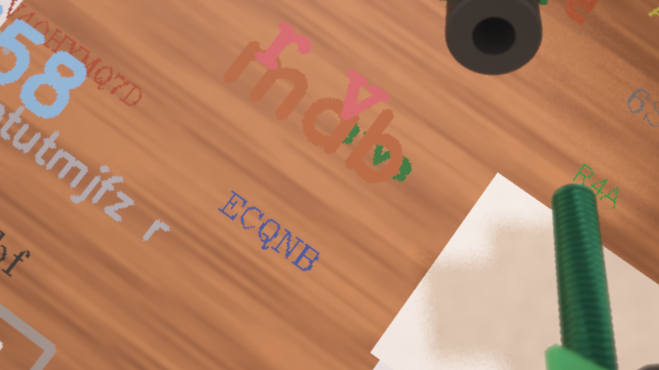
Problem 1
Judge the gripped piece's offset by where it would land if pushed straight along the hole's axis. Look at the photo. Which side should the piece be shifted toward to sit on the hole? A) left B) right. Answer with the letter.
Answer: A
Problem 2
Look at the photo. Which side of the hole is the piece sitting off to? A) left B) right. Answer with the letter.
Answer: B
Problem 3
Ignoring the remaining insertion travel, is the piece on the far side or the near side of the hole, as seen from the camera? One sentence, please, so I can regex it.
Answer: It is on the far side.
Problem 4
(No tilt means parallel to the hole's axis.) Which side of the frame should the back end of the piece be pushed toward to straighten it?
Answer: Right
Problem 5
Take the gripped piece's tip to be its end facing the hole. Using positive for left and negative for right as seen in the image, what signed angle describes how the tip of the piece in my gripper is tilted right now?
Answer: -2°
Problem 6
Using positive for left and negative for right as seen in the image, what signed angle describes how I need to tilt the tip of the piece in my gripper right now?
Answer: 2°
